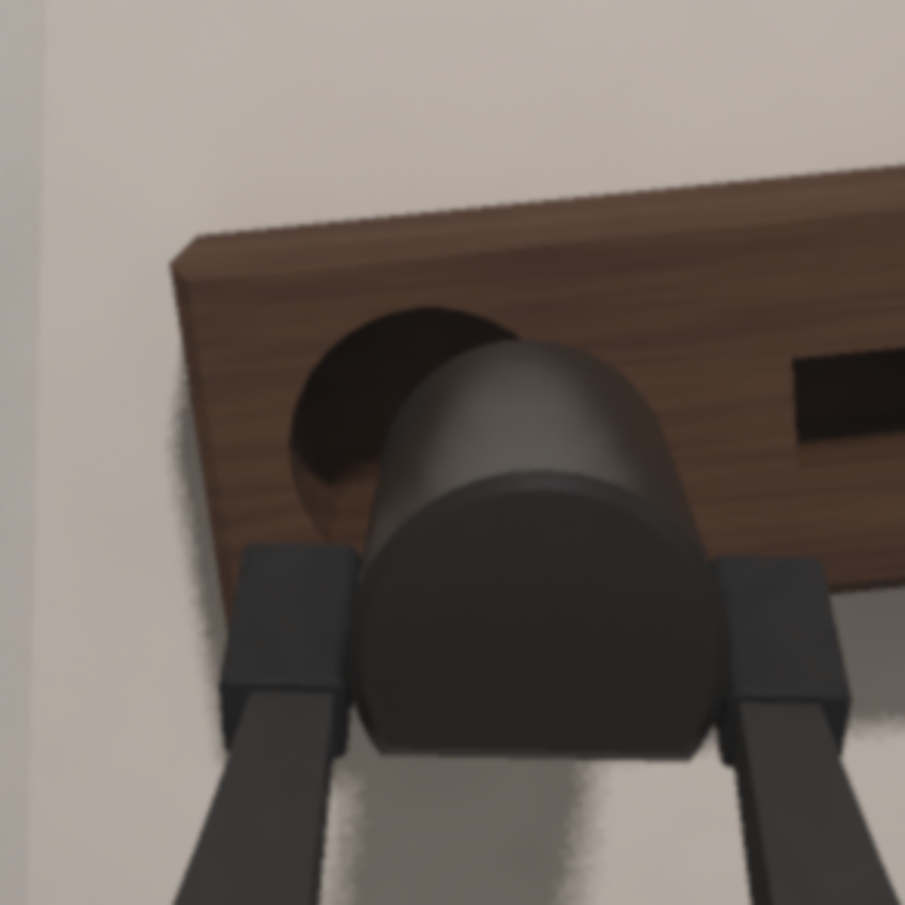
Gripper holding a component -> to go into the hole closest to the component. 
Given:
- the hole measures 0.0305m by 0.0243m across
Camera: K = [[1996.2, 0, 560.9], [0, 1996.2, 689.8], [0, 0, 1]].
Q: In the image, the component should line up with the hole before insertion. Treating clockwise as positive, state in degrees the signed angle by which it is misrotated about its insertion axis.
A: +7°

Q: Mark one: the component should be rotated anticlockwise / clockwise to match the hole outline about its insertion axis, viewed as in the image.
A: anticlockwise

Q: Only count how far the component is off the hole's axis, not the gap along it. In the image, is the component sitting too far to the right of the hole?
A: Yes

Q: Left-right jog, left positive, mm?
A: 9.4 mm
